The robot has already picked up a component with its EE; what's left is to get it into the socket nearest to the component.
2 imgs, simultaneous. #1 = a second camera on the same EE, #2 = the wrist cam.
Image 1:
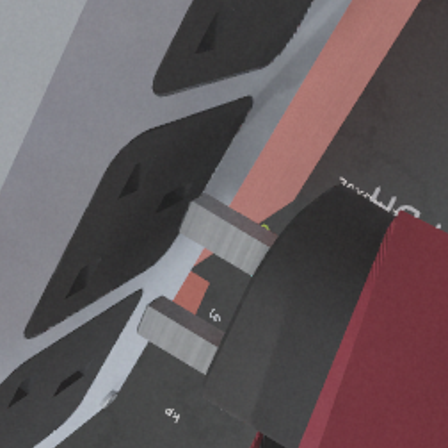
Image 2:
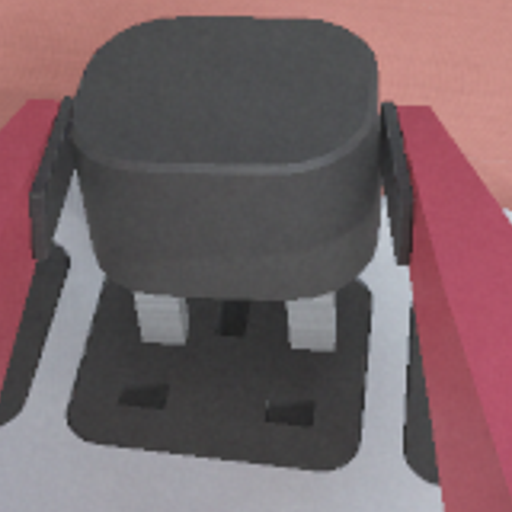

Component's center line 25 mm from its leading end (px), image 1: (319, 313)
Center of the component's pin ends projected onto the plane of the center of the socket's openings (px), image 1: (160, 212)
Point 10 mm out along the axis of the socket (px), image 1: (194, 245)
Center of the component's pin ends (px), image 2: (248, 290)
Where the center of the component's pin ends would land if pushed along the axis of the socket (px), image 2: (247, 328)
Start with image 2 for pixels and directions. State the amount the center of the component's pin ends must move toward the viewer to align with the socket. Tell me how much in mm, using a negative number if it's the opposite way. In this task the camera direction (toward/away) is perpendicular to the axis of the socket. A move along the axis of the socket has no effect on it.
4.6
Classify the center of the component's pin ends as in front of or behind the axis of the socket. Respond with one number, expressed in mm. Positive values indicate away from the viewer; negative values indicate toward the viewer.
4.6
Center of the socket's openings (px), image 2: (226, 351)
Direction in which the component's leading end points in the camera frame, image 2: [0.07, 0.81, 0.58]
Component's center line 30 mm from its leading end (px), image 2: (230, 140)
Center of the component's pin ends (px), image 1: (200, 241)
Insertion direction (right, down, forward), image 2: [-0.03, 0.79, 0.61]
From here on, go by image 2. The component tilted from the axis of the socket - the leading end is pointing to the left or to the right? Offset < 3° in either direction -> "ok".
Right
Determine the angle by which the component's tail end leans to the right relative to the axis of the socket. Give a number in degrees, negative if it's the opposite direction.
-5.9
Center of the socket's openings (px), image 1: (148, 210)
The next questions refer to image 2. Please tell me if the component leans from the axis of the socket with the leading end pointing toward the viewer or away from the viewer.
Toward
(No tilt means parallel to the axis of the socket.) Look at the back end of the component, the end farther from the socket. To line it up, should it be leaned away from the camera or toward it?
Toward it
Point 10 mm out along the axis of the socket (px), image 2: (226, 308)
